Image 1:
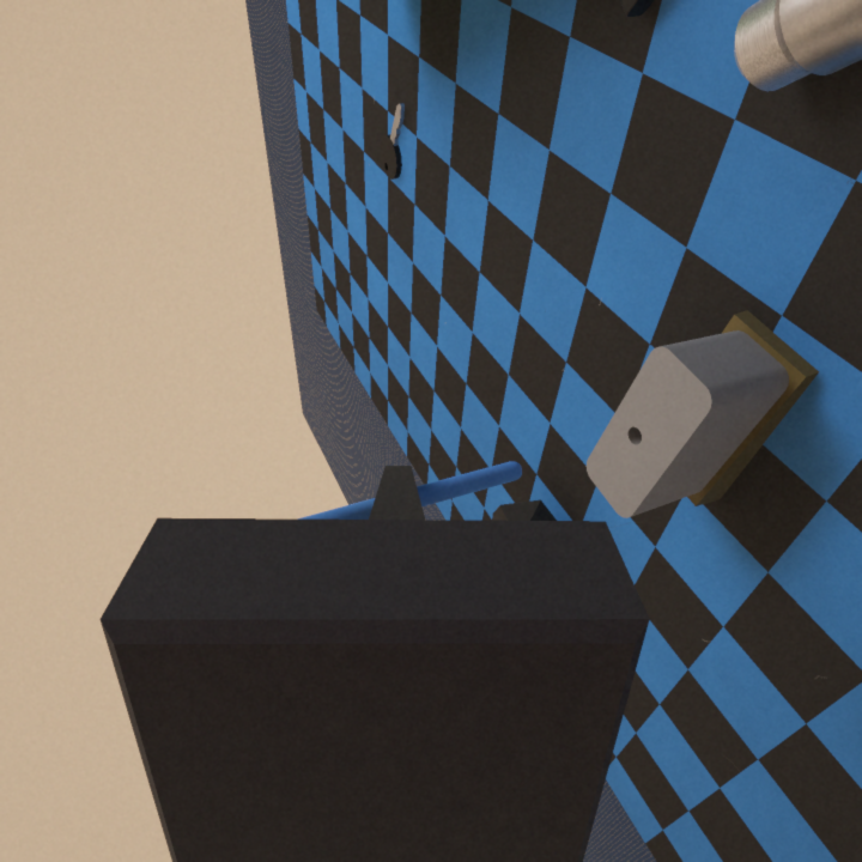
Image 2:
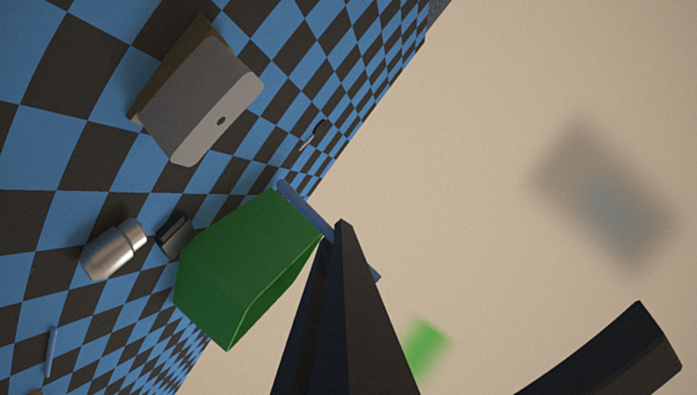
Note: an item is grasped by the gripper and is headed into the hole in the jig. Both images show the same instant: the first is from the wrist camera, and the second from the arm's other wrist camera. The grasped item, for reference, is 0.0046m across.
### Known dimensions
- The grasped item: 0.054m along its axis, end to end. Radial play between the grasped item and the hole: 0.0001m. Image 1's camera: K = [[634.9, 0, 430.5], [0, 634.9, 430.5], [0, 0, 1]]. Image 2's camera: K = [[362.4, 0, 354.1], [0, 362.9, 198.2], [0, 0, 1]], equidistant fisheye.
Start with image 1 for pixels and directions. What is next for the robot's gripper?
It's lined up and straight, so slide it straight in.
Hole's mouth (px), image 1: (634, 435)
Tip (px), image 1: (520, 468)
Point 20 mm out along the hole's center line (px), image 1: (575, 453)
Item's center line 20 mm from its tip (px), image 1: (446, 489)
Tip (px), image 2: (277, 180)
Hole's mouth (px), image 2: (221, 121)
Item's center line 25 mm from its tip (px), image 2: (322, 226)
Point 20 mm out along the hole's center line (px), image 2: (250, 152)
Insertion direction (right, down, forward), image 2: [-0.71, -0.70, 0.10]
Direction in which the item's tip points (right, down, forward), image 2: [-0.71, -0.70, 0.09]
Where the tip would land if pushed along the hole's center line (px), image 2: (221, 121)
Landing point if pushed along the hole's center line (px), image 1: (634, 435)
